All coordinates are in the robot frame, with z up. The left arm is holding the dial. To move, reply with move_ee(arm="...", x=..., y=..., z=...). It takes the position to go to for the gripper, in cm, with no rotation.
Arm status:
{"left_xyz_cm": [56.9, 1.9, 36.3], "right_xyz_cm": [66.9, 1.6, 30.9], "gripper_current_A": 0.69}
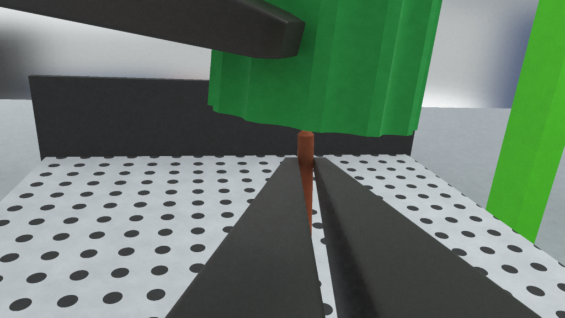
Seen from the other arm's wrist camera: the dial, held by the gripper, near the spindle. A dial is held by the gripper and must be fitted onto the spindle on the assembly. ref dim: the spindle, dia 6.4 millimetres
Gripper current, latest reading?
0.69 A
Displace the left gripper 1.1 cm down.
move_ee(arm="left", x=56.9, y=1.9, z=35.2)
